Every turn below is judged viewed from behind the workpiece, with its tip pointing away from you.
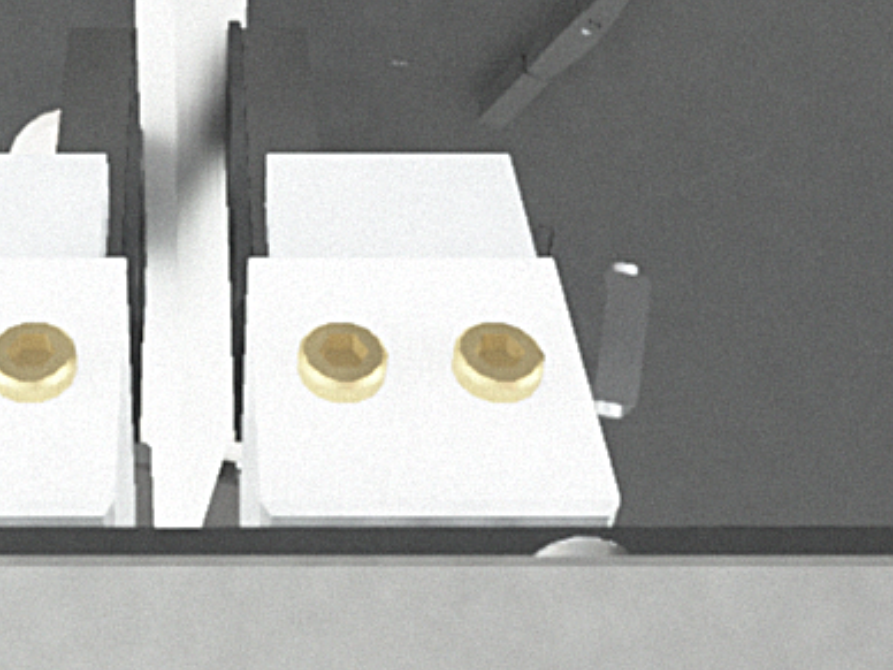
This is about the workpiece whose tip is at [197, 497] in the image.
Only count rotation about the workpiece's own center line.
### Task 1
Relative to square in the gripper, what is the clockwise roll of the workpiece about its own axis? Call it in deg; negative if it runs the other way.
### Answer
16
